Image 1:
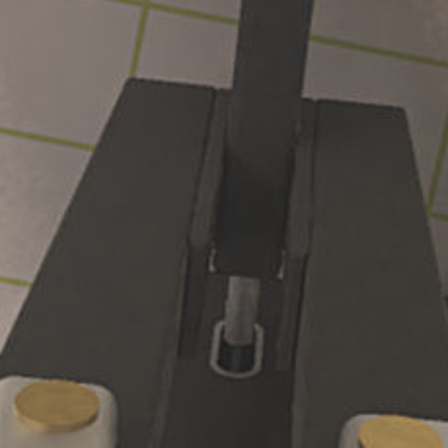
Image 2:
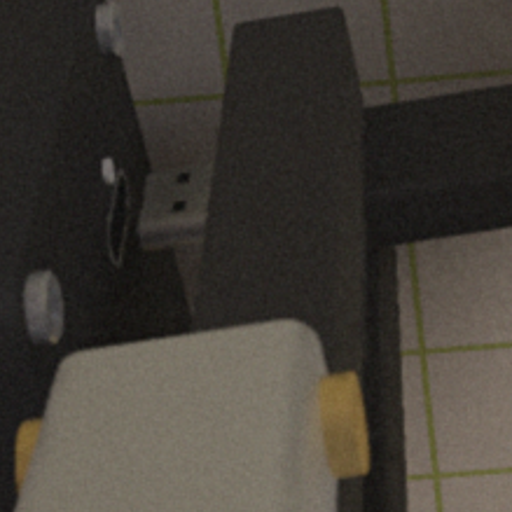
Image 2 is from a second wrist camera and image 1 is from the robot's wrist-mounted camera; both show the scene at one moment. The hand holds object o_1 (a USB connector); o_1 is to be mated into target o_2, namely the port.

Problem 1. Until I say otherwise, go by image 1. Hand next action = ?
It's lined up and straight, so slide it straight in.
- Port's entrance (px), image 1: x=237, y=347
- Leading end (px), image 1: x=239, y=323
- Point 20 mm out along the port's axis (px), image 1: x=262, y=125
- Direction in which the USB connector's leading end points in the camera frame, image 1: [-0.12, 0.97, 0.22]
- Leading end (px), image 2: x=144, y=211
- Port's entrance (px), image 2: x=118, y=217
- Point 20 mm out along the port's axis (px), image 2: x=363, y=177
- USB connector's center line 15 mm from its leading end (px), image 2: x=327, y=182
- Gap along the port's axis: 0.2 cm
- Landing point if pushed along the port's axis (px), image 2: x=118, y=215
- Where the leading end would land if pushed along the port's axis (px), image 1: x=237, y=346

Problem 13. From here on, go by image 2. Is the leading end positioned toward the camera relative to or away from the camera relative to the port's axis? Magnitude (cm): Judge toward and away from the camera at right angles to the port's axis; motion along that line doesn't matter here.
0.0 cm

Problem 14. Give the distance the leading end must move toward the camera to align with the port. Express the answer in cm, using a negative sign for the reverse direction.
0.0
